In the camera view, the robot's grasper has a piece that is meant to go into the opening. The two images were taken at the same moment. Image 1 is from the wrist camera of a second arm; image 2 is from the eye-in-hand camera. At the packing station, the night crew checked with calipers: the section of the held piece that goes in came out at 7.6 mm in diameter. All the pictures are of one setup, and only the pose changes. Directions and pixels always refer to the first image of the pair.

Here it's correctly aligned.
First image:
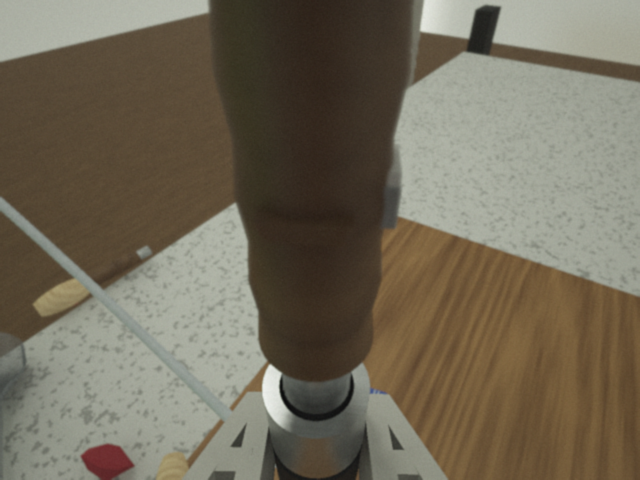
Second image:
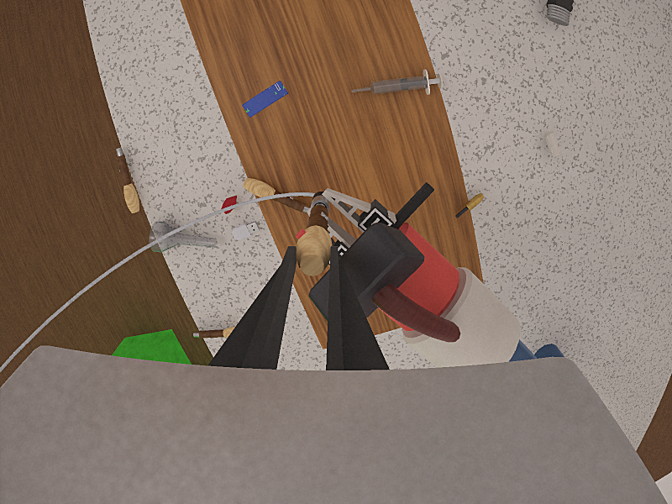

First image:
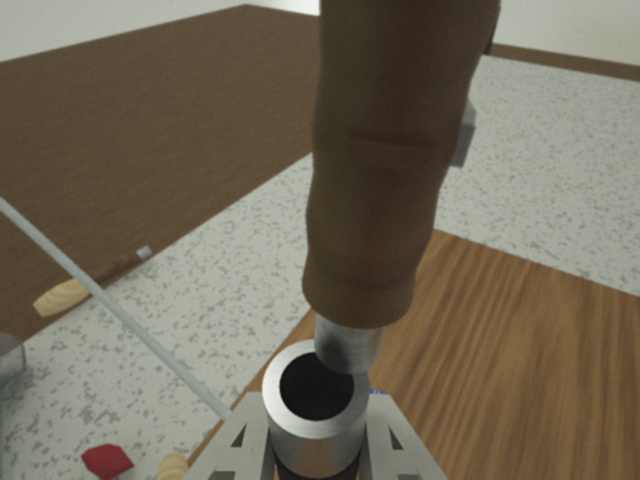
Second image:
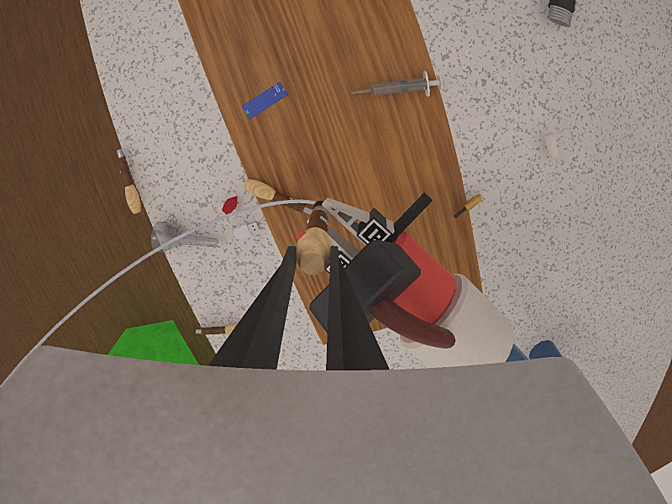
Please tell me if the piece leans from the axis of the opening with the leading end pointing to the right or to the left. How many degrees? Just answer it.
4 degrees left
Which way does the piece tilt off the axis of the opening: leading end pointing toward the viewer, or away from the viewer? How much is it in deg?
3 degrees toward
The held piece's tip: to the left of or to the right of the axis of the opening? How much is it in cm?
0.3 cm right

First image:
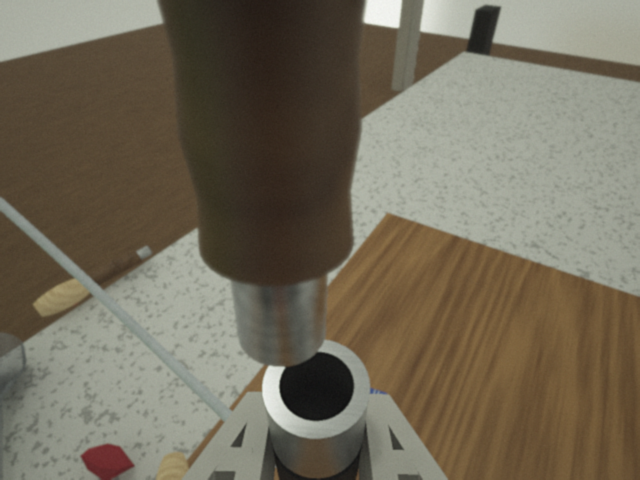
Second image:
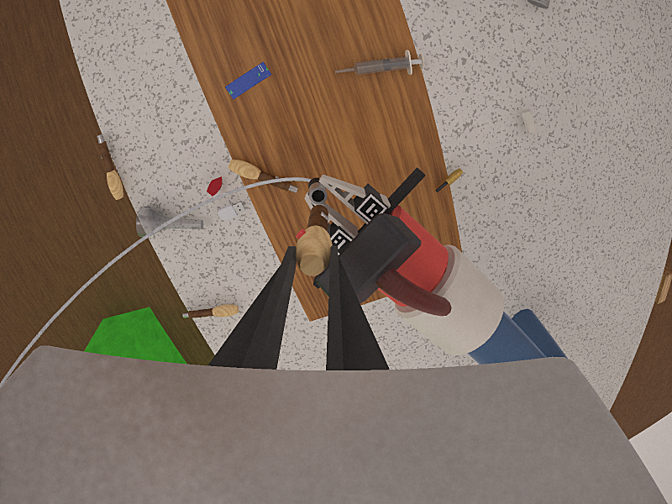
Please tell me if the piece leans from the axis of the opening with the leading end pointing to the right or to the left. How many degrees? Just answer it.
1 degree left
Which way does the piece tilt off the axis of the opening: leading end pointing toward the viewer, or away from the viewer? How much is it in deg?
7 degrees toward
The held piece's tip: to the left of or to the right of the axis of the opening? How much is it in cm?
0.3 cm left

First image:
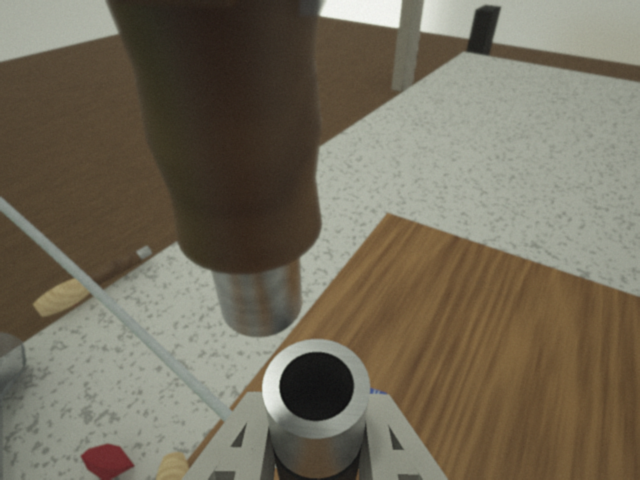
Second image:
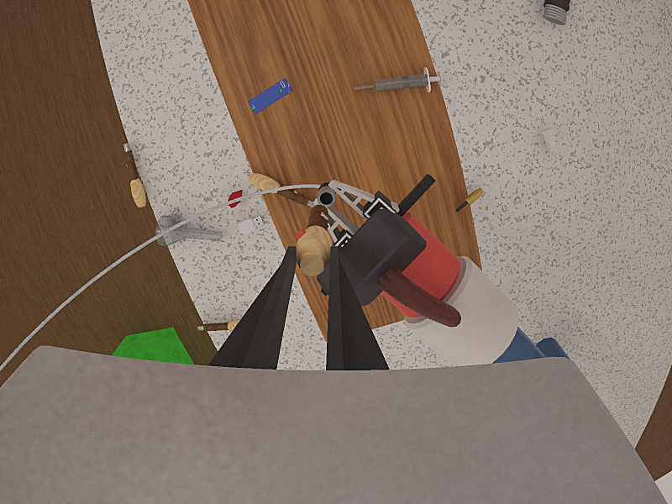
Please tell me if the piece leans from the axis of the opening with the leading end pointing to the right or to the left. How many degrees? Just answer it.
0 degrees
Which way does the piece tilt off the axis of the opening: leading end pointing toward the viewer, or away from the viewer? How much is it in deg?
0 degrees
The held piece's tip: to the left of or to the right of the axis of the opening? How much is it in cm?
0.5 cm left
